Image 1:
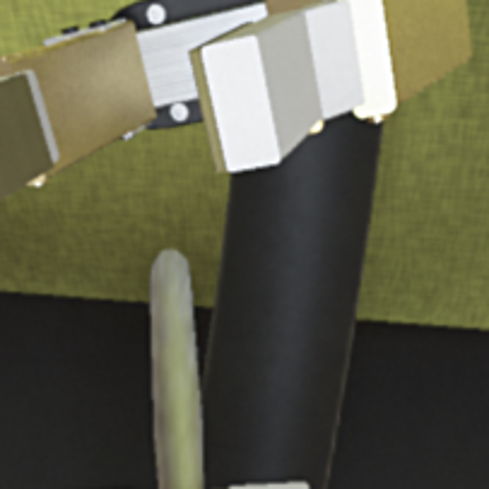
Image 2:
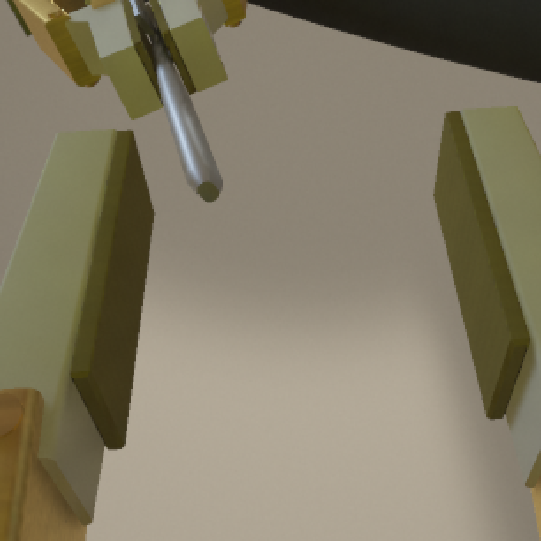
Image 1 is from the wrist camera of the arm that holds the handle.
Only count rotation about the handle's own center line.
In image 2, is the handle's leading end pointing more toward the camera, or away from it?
Toward
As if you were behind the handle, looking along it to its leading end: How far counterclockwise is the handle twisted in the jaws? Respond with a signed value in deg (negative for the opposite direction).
-14
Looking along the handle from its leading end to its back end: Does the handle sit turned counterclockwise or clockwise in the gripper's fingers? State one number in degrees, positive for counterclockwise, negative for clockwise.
+14
